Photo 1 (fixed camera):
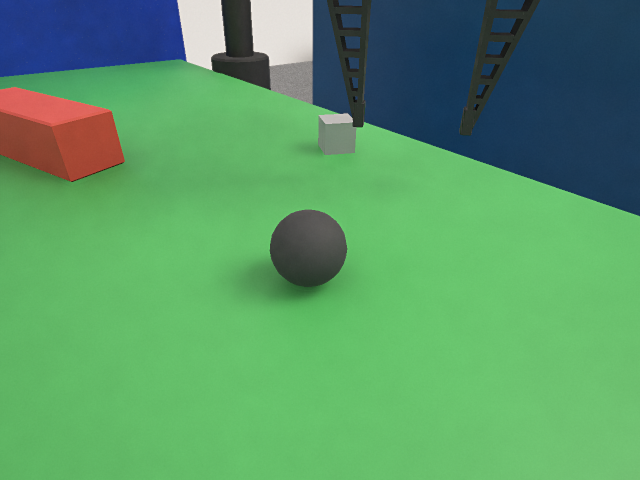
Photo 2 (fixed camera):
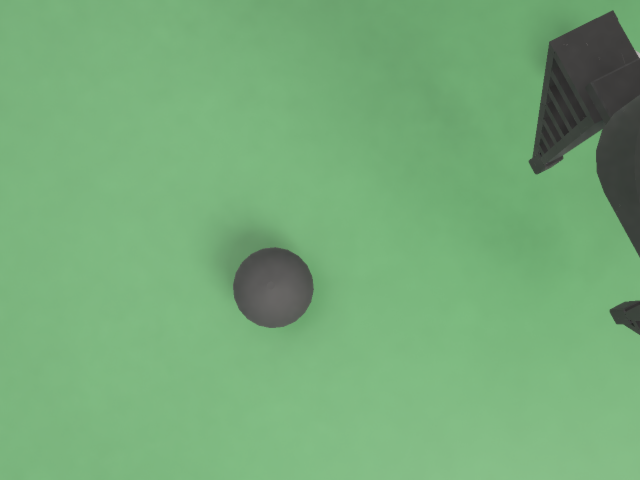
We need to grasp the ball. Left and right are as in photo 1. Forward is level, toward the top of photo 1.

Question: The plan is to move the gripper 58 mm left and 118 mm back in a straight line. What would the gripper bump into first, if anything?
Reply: Nothing
